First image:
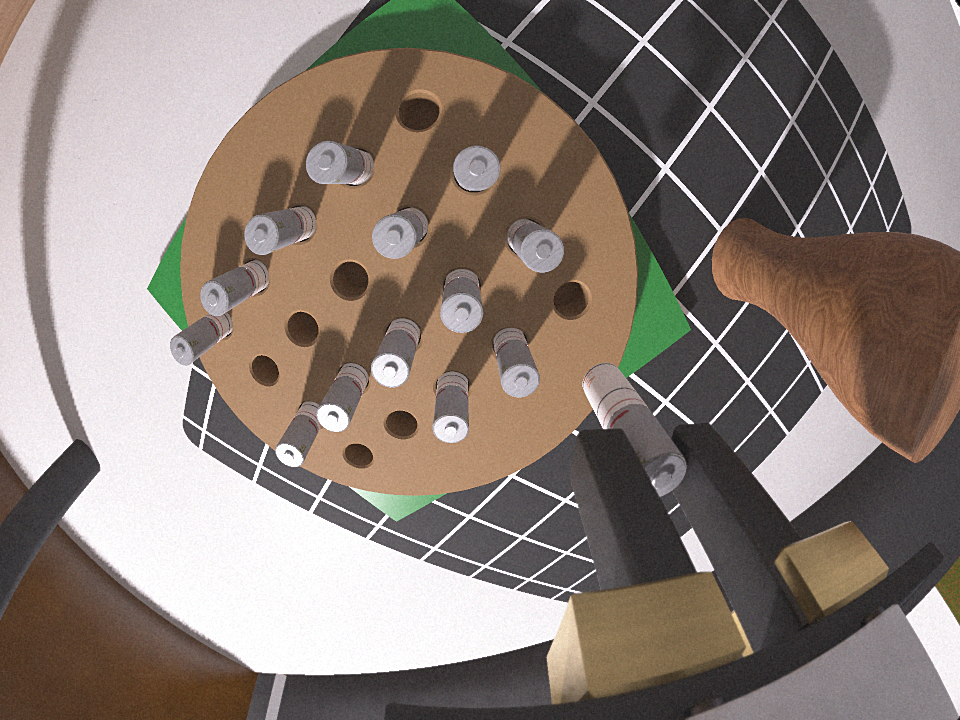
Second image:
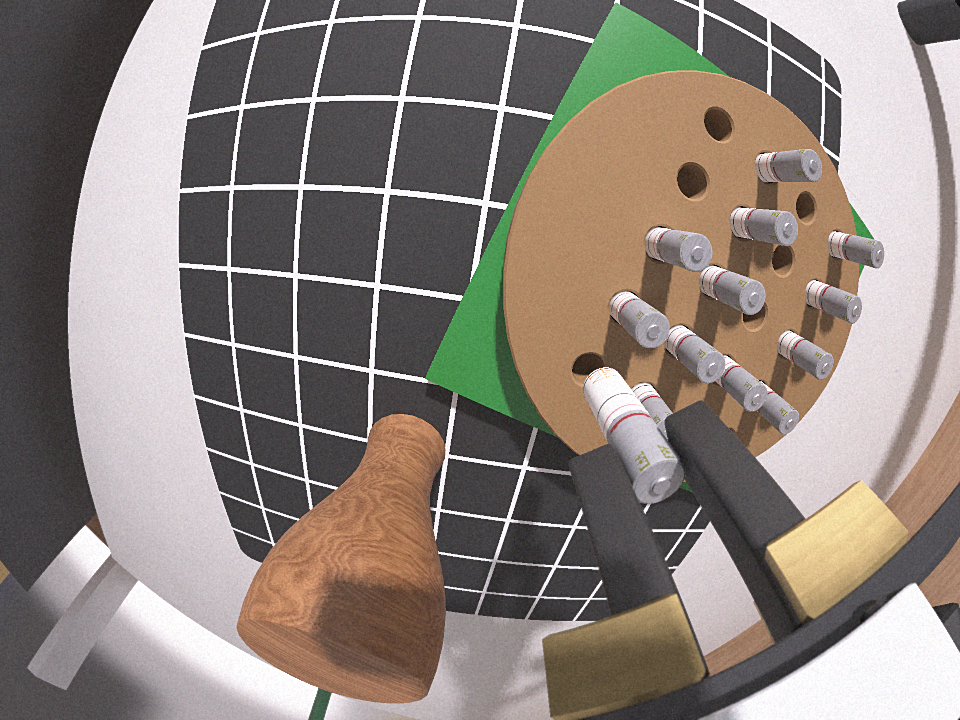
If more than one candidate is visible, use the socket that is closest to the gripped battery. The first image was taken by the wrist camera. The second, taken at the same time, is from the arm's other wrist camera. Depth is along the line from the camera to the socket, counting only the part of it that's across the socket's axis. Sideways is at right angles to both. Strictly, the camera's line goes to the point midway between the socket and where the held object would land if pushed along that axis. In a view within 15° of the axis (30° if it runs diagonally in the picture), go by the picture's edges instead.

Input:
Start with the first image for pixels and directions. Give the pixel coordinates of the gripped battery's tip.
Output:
(602, 381)
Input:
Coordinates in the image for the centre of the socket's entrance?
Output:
(572, 300)
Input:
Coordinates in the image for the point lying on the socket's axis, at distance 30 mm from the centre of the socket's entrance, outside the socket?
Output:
(594, 324)
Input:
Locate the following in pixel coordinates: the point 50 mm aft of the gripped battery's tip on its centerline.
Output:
(660, 477)
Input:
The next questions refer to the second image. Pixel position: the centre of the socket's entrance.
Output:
(589, 370)
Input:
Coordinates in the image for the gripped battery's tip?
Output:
(602, 385)
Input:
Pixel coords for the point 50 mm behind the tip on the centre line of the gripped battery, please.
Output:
(660, 483)
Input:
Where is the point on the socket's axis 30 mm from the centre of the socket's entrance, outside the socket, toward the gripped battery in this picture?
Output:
(605, 400)
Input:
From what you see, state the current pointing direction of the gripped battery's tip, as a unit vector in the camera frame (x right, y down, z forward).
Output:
[0.01, -0.40, 0.92]
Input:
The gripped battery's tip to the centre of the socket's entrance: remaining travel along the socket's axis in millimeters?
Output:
44.3 mm
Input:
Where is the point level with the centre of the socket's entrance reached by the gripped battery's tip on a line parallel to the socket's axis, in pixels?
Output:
(578, 342)
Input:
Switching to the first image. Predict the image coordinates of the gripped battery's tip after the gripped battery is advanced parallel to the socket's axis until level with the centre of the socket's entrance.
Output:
(569, 332)
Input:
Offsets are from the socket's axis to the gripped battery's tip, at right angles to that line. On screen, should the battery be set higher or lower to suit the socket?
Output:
higher
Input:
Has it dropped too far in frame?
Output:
Yes
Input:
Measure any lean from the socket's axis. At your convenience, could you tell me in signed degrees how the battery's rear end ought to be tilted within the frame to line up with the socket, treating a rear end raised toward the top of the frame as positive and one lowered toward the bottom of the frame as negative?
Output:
-2°
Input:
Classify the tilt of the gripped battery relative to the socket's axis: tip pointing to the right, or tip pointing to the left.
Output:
right
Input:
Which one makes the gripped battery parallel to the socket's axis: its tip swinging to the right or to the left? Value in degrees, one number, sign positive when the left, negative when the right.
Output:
2
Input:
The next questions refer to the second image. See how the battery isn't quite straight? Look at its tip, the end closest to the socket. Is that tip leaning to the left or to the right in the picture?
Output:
Left
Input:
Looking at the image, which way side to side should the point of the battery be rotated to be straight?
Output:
Right
